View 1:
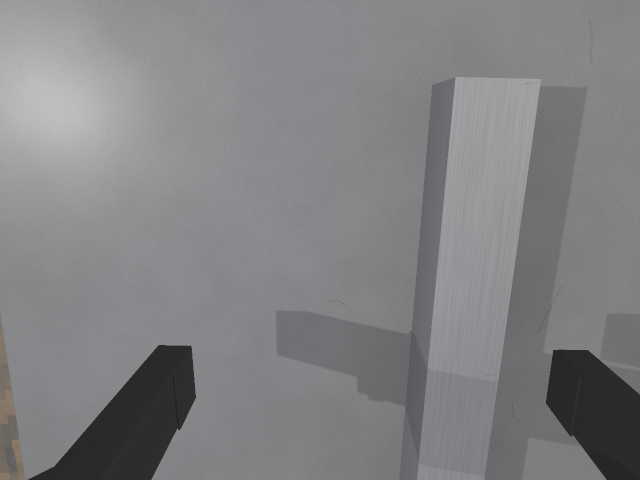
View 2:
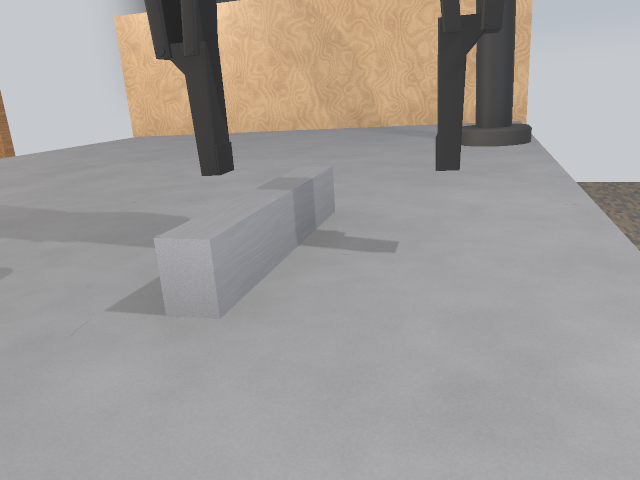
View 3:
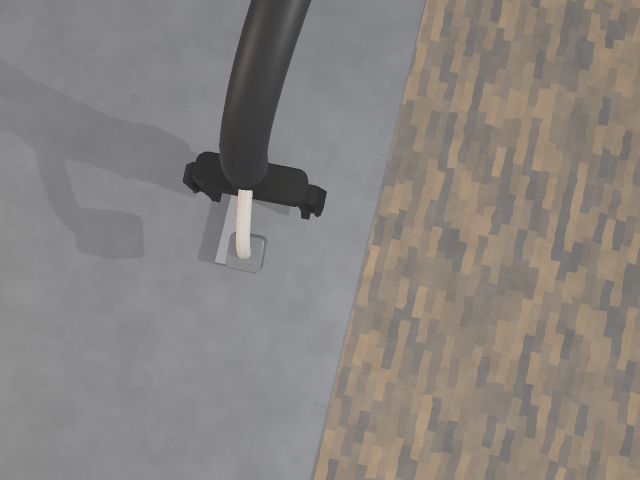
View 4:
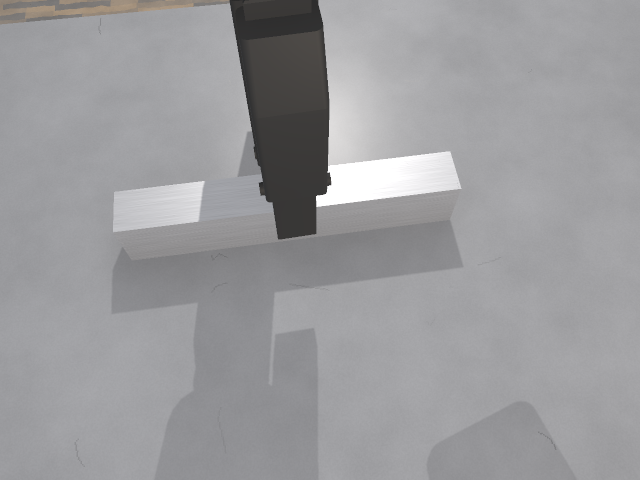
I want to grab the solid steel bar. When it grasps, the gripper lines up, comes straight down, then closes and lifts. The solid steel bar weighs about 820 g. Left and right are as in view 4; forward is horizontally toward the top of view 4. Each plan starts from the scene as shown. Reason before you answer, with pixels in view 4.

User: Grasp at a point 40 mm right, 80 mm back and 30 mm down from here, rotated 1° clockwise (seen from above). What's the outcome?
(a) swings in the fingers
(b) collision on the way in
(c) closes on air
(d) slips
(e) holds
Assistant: Open fingertips: [344, 213] and [386, 417]
Their height above the table: 9 mm
Way in: a finger hits the solid steel bar at [327, 194].
Answer: b

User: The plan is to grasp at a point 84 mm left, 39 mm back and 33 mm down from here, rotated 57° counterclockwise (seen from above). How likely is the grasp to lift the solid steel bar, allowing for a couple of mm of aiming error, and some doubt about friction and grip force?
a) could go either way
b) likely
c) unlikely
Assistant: Open fingertips: [29, 198] and [201, 269]
Their height above the table: 6 mm
Way in: clear.
The fingers overlap it by 23 mm from their tips.
They only catch its edge, so the first finger pushes it aside.
Answer: c

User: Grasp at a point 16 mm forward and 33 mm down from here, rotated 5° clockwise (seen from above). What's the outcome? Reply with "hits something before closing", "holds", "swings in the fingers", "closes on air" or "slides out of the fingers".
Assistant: Open fingertips: [279, 73] and [290, 224]
Their height above the table: 6 mm
Way in: a finger hits the solid steel bar at [305, 199].
Answer: hits something before closing
